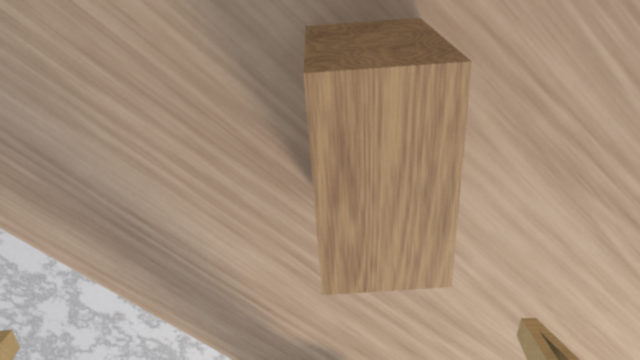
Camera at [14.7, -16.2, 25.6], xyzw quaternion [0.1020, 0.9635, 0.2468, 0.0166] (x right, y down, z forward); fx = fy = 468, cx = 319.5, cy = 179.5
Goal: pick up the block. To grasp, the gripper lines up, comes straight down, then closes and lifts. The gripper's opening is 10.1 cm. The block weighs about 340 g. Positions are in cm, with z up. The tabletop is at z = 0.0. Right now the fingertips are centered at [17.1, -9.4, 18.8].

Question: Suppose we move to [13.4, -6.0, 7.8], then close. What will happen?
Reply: It's held firmly, and lifts cleanly.

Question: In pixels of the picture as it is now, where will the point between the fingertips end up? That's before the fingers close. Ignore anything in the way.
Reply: [389, 179]

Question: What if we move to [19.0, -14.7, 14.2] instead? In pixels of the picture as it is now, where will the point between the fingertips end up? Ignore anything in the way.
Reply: [145, 37]

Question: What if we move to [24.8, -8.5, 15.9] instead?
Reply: [15, 320]
